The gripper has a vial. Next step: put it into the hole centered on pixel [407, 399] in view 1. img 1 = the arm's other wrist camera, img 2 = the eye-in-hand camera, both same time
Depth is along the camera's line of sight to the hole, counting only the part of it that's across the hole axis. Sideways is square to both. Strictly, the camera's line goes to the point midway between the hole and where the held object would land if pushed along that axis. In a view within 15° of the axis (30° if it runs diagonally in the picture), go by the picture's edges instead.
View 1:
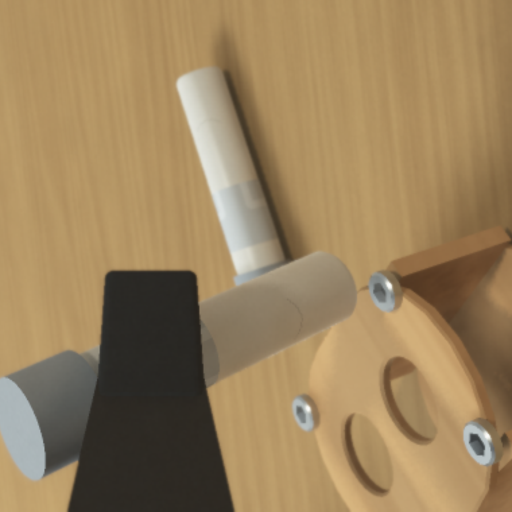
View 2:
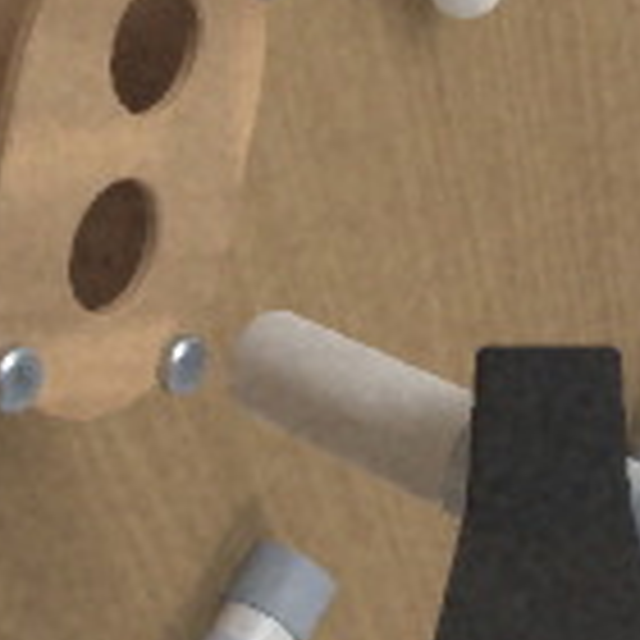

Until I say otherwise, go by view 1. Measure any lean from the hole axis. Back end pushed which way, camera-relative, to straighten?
Away from the camera.
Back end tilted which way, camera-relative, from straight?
Toward the camera.
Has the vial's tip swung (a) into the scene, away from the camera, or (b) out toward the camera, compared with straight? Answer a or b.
a
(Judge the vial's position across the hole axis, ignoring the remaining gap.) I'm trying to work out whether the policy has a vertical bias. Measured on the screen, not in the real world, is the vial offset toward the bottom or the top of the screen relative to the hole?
Top
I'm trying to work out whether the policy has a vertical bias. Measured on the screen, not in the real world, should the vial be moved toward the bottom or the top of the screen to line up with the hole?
Bottom
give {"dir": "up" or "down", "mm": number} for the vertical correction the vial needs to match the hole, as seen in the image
{"dir": "down", "mm": 20}
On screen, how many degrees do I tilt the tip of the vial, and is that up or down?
5°, down
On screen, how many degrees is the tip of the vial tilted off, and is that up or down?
5°, up
